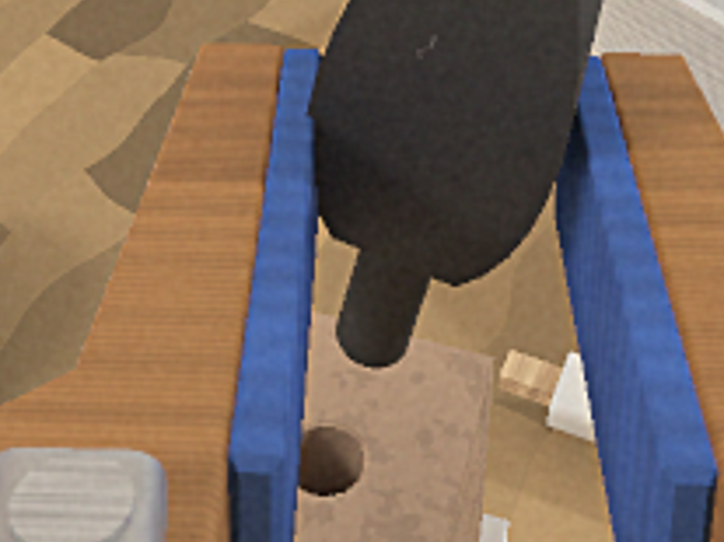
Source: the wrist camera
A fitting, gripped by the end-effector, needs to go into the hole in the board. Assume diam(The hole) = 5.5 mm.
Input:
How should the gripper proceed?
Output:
Swing the fitting's back end 10.8° left and 4.4° farther from the camera, pivoting on its tip. Shift the fitting 3.1 mm left and 3.4 mm closer to the camera. Then slide it straight in.
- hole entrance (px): x=325, y=457
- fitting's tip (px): x=371, y=337
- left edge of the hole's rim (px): x=285, y=456
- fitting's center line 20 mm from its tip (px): x=437, y=130
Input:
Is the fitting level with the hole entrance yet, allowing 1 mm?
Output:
no
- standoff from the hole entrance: 7.8 mm
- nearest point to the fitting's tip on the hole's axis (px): x=325, y=377
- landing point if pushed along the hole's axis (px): x=369, y=415
